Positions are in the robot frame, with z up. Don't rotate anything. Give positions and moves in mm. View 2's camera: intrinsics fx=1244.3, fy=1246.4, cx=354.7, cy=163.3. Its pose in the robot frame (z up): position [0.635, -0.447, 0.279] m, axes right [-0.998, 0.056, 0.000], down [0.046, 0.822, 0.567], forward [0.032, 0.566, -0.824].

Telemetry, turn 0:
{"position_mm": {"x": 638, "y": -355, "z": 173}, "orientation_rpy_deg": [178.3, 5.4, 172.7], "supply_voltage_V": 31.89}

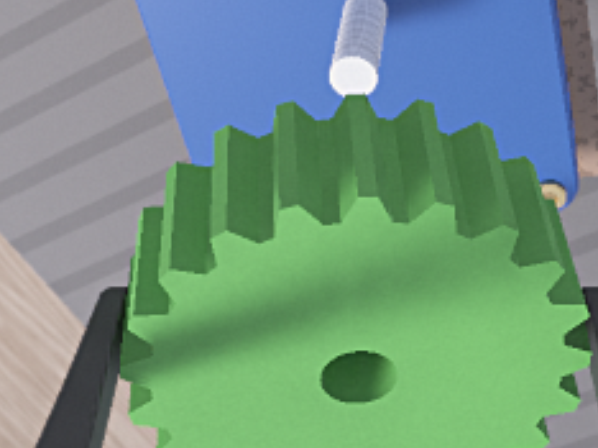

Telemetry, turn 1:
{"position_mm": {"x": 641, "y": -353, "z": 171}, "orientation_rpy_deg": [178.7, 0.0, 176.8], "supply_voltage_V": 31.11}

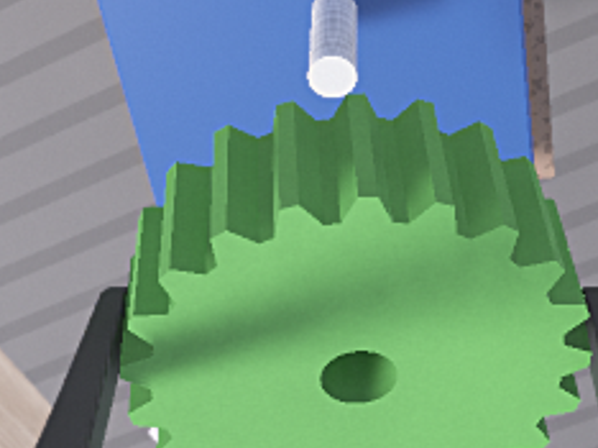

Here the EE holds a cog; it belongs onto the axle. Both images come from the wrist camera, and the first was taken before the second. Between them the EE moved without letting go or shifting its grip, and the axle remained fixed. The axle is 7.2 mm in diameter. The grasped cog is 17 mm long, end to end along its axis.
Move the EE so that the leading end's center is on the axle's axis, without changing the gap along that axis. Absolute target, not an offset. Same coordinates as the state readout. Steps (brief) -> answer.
Now at {"x": 641, "y": -353, "z": 171}
Move by {"x": 3, "y": 0, "z": 0}
x: 641 + 3 = 644
y: -353 + 0 = -353
z: 171 + 0 = 171
=> {"x": 644, "y": -353, "z": 171}
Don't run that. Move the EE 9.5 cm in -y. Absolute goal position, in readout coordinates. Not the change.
{"x": 641, "y": -448, "z": 171}
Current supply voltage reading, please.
31.11 V
